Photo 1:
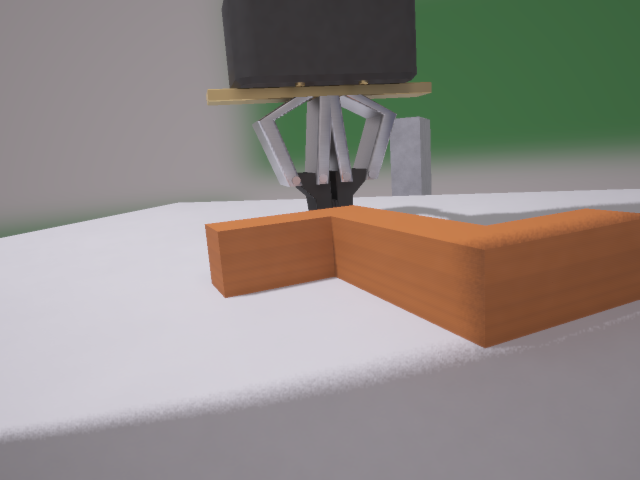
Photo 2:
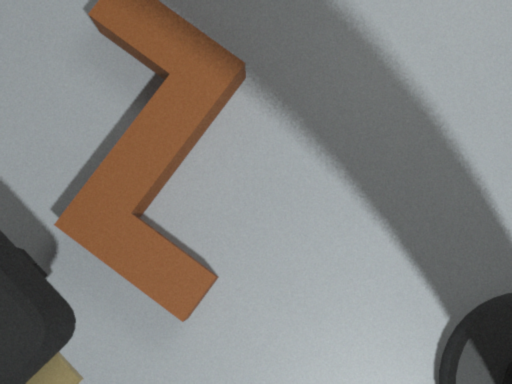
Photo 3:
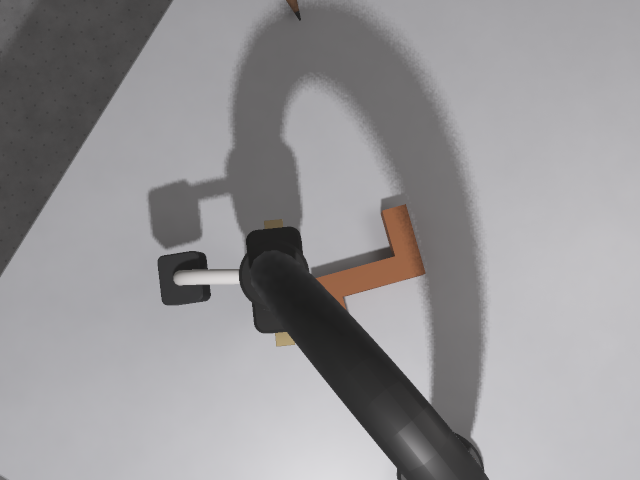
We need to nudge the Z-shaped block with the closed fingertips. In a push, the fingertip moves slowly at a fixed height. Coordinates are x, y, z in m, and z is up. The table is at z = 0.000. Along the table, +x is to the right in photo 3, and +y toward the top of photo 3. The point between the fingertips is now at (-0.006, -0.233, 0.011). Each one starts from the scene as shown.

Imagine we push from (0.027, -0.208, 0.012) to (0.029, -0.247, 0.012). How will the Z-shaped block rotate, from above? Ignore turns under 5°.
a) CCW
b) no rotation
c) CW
a

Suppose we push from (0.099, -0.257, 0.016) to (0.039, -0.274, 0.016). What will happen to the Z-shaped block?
It slides, and turns clockwise by about 15° (seen from above).

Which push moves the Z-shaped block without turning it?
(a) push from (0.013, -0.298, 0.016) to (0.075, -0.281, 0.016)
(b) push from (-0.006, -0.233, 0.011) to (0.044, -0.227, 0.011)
(b)
